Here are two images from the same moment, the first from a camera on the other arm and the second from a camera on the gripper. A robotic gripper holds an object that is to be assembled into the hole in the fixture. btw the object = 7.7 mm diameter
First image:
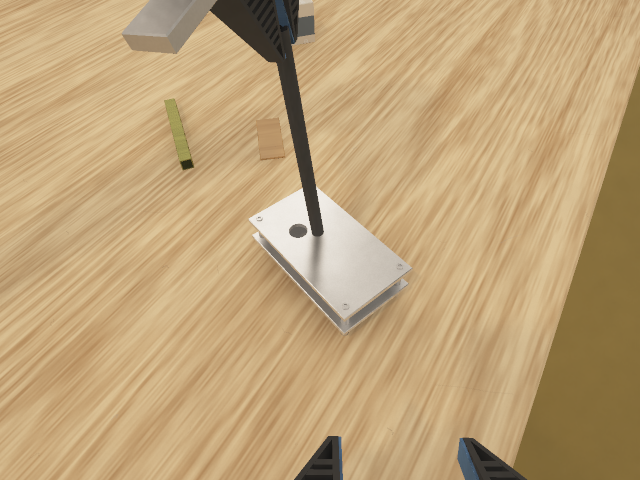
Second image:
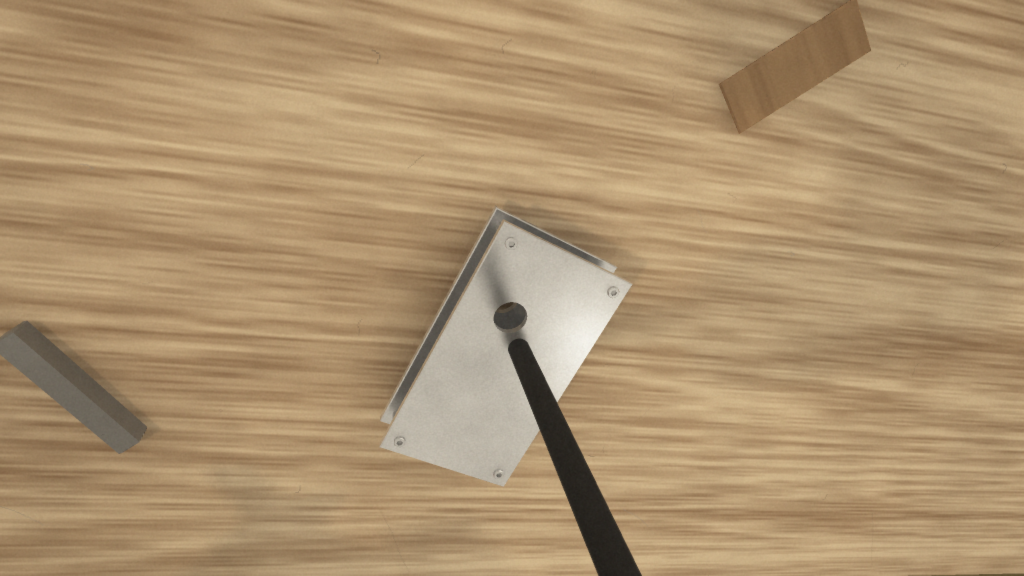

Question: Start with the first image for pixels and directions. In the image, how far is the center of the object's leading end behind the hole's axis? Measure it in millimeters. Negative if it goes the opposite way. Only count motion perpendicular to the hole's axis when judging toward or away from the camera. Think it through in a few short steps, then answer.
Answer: The first image: leading end at (317, 232), hole at (298, 230)
The second image: leading end at (518, 348), hole at (510, 317)
Let g be the gap along the axis, d the offset away from the first image's camera, and s the offset to the right in the first image
s ≈ 12.3 mm
In the first image it looks -2.2 mm out along the axis: 0.66 g + 0.75 d - 0.03 s = -2.2
In the second image it looks -1.5 mm across the axis (right is positive): 0.99 d + 0.12 s = -1.5
Solving: g = 0.6 mm, d = -3.0 mm
Answer: -3.0

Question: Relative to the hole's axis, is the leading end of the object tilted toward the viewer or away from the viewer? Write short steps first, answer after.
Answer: Leading end at (317, 232)
50 mm back along its center line: (306, 171)
If it were straight, that would be at (314, 171)
The difference has a component of 1.9 px away from the viewer
At about 1.24 px/mm, that's 1.9 / 1.24 = 1.5 mm
Its rear end leans asin(1.5 / 50) = 2° that way, so its leading end points toward the viewer
Answer: toward

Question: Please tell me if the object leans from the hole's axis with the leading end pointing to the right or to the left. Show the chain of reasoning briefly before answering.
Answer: Leading end at (317, 232)
50 mm back along its center line: (306, 171)
If it were straight, that would be at (314, 171)
The difference has a component of 8.4 px to the left
At about 1.85 px/mm, that's 8.4 / 1.85 = 4.5 mm
Its rear end leans asin(4.5 / 50) = 5° that way, so its leading end points to the right
Answer: right

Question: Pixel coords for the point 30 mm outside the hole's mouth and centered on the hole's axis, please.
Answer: (294, 197)

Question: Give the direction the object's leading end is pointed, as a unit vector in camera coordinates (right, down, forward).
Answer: [0.12, 0.64, 0.76]

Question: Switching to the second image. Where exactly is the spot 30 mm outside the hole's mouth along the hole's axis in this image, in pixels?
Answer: (527, 360)

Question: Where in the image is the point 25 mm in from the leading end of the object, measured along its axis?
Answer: (532, 379)

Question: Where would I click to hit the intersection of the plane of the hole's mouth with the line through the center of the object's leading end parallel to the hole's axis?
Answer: (518, 347)

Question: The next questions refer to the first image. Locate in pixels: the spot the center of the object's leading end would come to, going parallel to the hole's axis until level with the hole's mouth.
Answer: (317, 232)
